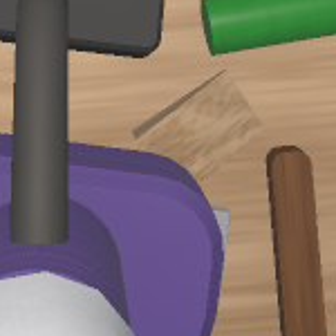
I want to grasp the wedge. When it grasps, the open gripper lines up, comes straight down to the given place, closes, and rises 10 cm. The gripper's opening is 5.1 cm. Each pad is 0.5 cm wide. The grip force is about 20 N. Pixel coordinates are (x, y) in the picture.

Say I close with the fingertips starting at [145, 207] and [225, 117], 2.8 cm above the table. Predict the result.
The fingers miss it, and close on air.
